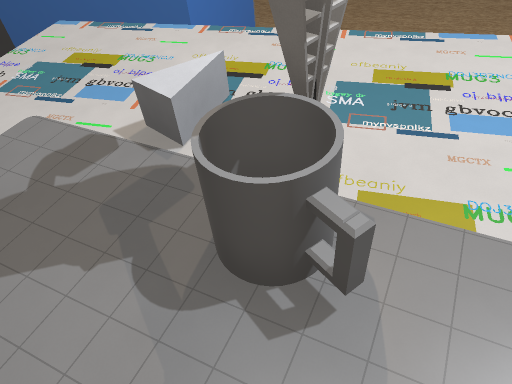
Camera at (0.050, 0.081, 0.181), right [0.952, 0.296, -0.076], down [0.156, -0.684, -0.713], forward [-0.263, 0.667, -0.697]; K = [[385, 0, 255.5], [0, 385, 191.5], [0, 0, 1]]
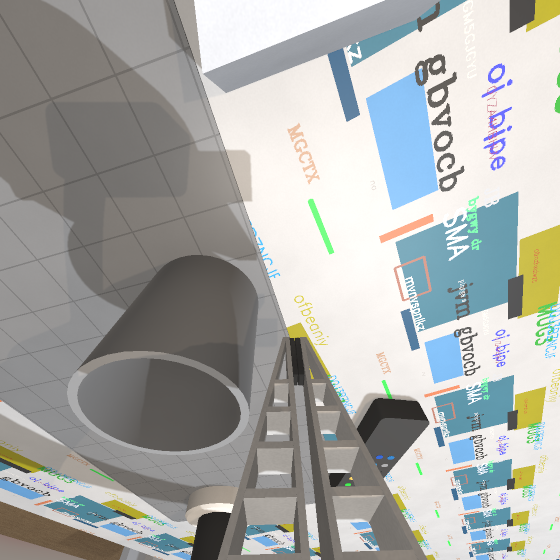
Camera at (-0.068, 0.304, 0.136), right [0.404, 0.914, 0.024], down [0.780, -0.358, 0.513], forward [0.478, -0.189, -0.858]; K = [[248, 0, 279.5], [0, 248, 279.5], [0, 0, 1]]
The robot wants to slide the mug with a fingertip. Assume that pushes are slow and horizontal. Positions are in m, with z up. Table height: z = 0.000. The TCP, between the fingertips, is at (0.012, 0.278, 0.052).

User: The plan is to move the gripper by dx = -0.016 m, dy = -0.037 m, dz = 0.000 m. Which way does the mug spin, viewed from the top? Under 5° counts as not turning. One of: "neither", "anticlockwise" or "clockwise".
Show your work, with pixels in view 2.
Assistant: The push goes from (294, 342) to (208, 344).
In view 2, it goes mostly left.
The center of mass is at (191, 344). Projected to the push's height, it's at (180, 374).
The push's line passes above the center of mass.
Pushing left, above the center of mass, turns it counterclockwise.
Answer: anticlockwise

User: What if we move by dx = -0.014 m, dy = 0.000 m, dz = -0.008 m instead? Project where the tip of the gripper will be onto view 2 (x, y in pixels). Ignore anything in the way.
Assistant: (281, 309)

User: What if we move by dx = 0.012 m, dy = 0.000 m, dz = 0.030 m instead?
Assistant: (311, 419)

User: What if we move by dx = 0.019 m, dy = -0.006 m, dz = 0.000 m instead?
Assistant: (297, 371)

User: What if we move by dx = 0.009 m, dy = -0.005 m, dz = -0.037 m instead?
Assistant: (288, 310)

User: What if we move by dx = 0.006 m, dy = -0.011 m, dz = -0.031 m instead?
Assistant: (276, 316)

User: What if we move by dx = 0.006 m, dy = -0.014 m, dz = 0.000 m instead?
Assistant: (273, 359)

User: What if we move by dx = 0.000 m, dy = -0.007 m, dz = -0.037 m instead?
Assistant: (279, 300)

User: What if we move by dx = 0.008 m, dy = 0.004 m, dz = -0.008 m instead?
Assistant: (306, 338)
